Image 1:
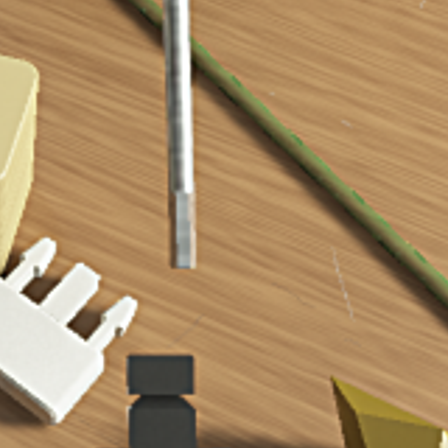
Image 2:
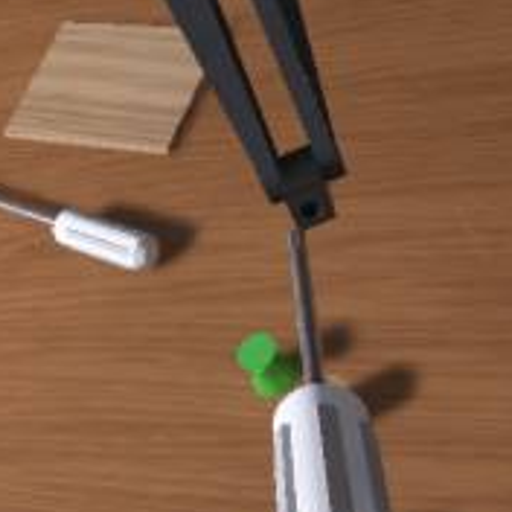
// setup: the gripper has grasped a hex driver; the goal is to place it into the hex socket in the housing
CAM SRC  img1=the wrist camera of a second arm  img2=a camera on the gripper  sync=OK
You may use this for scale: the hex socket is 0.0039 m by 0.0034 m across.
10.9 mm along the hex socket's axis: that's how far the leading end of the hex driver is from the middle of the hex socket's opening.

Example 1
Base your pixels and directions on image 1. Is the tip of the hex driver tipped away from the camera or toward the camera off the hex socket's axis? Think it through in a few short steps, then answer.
Tip at [183, 269]
30 mm back along its center line: [176, 39]
If it were straight, that would be at [176, 44]
The difference has a component of 5.9 px toward the camera
At about 2.03 px/mm, that's 5.9 / 2.03 = 2.9 mm
Its back end leans asin(2.9 / 30) = 6° that way, so its tip points away from the camera
Answer: Away

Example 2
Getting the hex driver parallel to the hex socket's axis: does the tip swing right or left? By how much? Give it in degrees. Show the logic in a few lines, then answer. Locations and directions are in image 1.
Tip at [183, 269]
30 mm back along its center line: [176, 39]
If it were straight, that would be at [176, 44]
The difference has a component of 0.2 px right
At about 7.61 px/mm, that's 0.2 / 7.61 = 0.0 mm
Its back end leans asin(0.0 / 30) = 0° that way
Answer: 0°

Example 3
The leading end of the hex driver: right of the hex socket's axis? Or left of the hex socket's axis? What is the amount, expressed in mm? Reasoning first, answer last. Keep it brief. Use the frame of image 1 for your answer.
Tip at [183, 269], hex socket at [158, 354]
Gap along the axis ≈ 10.9 mm
Pushed straight in, it lands at [185, 353]
Its miss has a component of 27.1 px right
Scale that way ≈ 7.81 px/mm
Offset = 27.1 / 7.81 = 3.5 mm
Answer: Right, 3.5 mm

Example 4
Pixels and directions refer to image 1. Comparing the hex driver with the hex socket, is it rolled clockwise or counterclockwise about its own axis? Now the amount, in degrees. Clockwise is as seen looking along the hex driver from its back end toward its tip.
Hard to tell from this view: probably between 8° clockwise and 38° counterclockwise. I'd look again from closer, or from another side.

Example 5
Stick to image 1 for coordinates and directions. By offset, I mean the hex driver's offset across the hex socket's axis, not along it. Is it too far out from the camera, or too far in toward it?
Too far in toward the camera, 1.7 mm.

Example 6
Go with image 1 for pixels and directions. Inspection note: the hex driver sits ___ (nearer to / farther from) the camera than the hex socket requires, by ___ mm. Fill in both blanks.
Nearer to, 1.7 mm
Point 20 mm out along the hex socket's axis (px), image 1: [154, 201]
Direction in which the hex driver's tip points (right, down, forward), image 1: [0.02, 1.00, -0.08]
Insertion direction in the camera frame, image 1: [0.01, 0.99, -0.17]
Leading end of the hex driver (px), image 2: [296, 234]
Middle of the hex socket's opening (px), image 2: [311, 210]
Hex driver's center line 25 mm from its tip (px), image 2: [304, 290]
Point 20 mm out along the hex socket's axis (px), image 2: [321, 259]
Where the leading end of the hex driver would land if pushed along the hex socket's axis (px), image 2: [292, 209]

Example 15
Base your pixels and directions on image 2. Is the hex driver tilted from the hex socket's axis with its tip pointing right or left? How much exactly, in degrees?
Right, 1°

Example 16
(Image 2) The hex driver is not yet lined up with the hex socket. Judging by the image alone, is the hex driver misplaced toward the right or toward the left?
Toward the left
